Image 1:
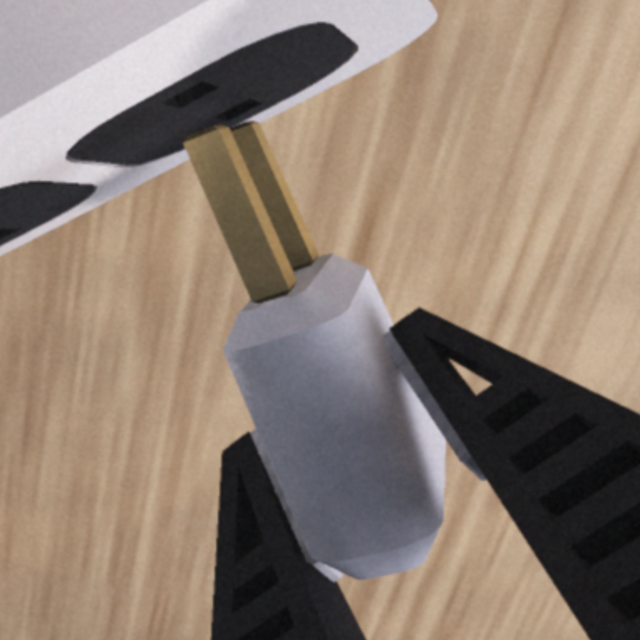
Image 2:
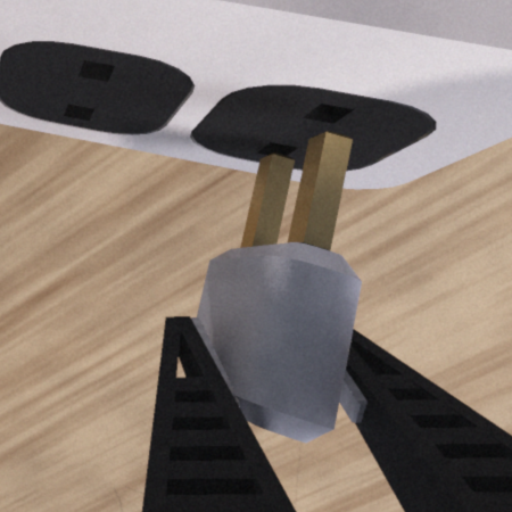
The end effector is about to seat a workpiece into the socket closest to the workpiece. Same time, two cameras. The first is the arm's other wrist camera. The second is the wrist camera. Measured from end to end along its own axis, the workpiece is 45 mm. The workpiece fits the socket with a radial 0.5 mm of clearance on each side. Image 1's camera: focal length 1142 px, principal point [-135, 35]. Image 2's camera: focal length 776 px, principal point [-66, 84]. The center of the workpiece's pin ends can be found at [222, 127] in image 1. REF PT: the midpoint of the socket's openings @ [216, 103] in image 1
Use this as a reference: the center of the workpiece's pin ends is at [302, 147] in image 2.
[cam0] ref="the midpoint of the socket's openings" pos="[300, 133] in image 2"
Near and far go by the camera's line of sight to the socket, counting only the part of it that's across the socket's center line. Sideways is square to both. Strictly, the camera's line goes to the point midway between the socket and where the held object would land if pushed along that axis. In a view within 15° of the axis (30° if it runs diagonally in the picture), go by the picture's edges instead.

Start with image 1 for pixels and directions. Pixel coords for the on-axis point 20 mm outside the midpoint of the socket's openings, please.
[301, 259]
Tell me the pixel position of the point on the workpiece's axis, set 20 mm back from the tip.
[295, 292]
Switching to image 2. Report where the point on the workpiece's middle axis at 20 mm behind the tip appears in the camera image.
[277, 261]
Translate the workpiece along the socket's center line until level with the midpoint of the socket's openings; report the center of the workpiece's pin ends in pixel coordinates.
[303, 129]
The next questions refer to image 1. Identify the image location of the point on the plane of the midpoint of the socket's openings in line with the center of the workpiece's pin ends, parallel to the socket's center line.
[209, 103]
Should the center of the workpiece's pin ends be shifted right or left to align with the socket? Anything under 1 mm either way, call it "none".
none
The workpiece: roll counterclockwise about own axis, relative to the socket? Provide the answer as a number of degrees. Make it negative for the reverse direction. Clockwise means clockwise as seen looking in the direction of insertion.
-1
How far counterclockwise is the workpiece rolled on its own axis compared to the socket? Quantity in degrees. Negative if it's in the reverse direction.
-1
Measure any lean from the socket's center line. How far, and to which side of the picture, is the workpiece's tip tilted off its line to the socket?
4° to the right
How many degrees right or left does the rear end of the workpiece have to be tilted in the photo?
4° right.
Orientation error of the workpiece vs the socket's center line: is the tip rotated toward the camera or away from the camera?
Toward
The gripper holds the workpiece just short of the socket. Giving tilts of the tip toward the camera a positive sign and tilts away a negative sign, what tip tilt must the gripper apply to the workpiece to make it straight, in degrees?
-7°
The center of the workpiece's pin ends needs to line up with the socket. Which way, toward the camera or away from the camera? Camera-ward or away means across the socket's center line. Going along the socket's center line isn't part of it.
Away
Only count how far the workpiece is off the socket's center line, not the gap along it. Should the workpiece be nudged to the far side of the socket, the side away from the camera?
Yes
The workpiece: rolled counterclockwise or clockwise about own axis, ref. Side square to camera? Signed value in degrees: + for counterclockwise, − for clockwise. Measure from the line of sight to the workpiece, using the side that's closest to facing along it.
10
